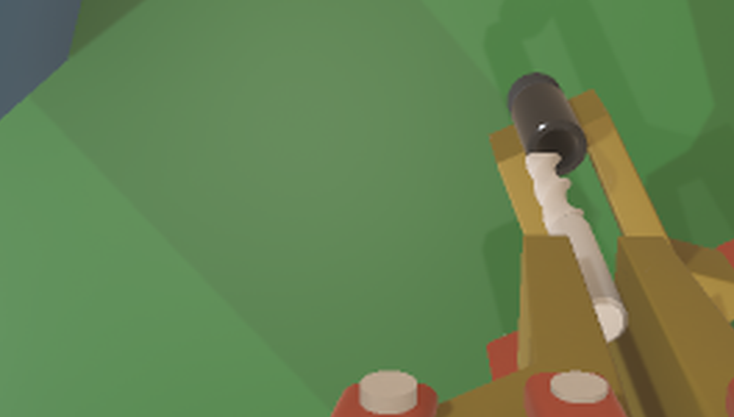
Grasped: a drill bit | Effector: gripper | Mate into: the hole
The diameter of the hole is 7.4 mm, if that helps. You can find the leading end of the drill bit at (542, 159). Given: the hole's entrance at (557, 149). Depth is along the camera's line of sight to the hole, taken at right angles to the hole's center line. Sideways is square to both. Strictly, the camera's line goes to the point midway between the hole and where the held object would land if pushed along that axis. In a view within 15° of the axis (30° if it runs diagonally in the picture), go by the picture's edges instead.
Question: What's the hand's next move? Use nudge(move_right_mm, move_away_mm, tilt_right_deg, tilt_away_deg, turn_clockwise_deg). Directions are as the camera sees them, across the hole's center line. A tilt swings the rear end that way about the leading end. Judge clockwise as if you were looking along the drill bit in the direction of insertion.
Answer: nudge(3.0, 0.4, 0, 10, 0)
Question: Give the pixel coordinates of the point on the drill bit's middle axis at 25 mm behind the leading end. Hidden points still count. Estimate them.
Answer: (559, 206)
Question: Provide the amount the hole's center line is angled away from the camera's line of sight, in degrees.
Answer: 26 degrees
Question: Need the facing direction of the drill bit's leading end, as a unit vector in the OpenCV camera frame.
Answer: [-0.02, -0.36, 0.93]
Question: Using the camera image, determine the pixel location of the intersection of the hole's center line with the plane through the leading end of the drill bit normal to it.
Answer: (559, 154)
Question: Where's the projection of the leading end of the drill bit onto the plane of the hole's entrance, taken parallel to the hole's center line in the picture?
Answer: (540, 154)
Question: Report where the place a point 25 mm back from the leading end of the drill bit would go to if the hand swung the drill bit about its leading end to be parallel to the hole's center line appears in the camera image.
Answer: (571, 229)
